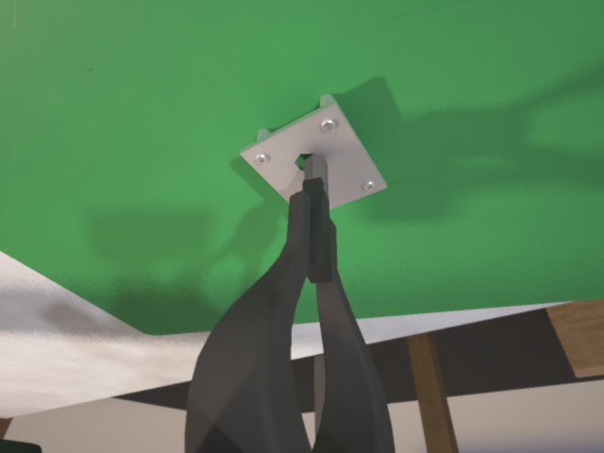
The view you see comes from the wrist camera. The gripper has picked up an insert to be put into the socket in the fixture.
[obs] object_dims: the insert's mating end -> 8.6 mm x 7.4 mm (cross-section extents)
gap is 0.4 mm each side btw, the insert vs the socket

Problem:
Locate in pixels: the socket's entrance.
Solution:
(307, 162)
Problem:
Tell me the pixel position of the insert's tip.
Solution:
(316, 162)
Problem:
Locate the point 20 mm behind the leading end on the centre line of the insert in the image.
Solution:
(316, 204)
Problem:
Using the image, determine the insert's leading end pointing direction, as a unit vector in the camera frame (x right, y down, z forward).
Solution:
[0.02, -0.80, 0.60]
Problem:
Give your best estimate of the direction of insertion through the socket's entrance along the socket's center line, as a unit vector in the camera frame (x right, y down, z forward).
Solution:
[0.00, -0.79, 0.61]
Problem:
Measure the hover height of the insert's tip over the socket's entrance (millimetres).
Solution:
0.2
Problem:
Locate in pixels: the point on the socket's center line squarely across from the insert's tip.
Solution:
(307, 162)
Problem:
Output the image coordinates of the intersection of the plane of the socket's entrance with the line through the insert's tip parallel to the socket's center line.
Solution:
(316, 161)
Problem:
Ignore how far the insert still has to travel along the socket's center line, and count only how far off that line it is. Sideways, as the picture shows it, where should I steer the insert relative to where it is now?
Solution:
Further left
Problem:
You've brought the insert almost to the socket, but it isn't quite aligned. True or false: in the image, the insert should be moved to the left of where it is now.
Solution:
True
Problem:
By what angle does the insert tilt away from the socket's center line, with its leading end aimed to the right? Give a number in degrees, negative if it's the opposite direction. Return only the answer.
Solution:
1
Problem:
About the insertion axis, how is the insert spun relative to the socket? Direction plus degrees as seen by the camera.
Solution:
CW 16°
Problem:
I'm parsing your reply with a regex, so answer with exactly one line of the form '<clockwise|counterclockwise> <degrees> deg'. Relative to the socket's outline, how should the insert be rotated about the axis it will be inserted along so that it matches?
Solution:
counterclockwise 16 deg
